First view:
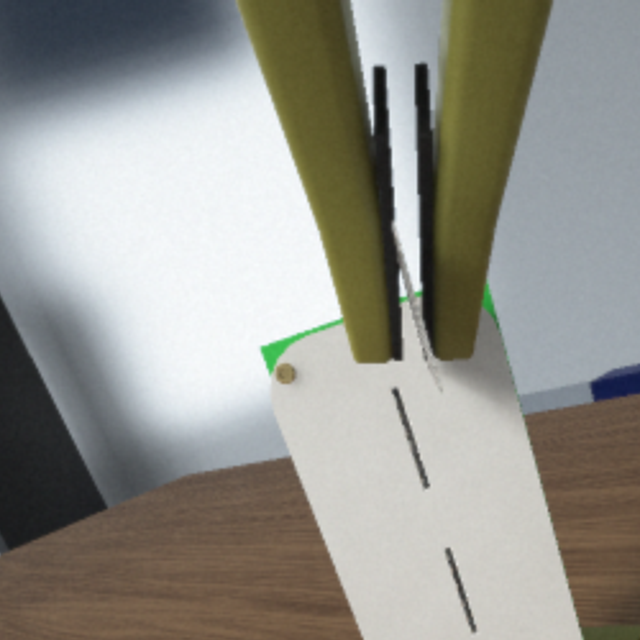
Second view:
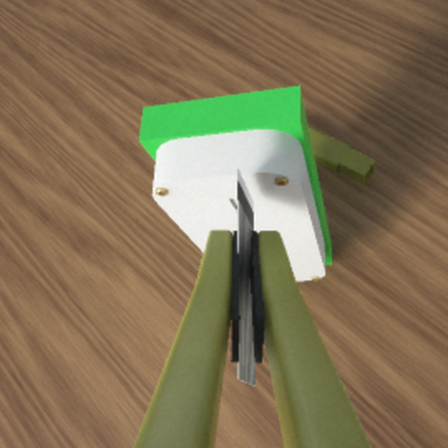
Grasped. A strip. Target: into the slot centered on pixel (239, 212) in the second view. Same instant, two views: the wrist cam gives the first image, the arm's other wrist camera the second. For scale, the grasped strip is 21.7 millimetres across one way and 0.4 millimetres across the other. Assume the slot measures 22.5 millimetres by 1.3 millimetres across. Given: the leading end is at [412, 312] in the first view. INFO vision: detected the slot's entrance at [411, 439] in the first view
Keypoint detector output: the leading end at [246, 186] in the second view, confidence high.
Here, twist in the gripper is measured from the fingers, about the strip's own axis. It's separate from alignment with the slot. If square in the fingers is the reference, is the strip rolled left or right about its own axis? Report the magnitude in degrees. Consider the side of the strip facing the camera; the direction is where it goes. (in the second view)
14° left
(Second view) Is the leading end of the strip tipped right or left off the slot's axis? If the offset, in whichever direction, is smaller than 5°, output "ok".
ok
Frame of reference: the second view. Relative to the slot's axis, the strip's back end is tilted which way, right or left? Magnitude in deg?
2° right
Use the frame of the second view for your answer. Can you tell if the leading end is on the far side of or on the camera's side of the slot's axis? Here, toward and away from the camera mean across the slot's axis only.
camera's side
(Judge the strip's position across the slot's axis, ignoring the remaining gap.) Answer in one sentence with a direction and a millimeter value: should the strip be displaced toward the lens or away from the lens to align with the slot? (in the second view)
It should be displaced 25.5 mm away from the lens.
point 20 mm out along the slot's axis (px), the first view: [409, 457]
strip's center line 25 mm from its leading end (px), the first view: [414, 312]
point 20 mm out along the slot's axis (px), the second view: [237, 265]
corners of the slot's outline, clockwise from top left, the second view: [229, 198], [232, 198], [248, 224], [244, 224]
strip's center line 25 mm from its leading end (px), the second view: [246, 263]
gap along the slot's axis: 2.9 mm
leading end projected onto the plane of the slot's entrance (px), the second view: [246, 178]
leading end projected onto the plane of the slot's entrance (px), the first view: [413, 312]
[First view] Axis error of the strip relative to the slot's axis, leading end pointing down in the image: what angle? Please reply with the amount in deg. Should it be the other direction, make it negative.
+1
